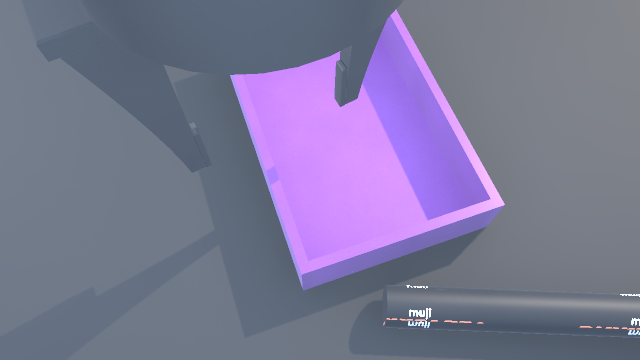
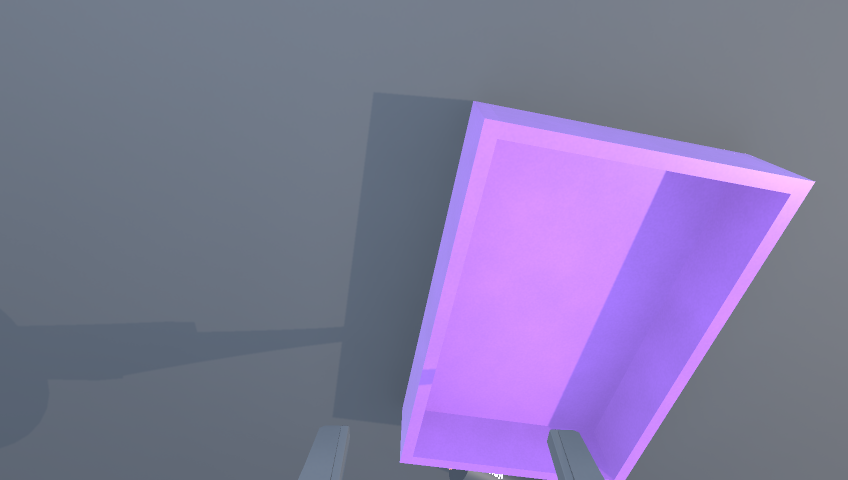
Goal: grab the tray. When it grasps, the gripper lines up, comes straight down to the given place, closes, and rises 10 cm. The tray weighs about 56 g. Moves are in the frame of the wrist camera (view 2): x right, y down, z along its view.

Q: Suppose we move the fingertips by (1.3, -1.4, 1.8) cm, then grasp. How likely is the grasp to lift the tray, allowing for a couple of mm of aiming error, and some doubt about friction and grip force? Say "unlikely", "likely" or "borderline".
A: borderline

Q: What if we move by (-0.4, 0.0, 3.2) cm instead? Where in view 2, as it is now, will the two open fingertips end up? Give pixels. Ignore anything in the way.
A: (355, 388) and (508, 391)
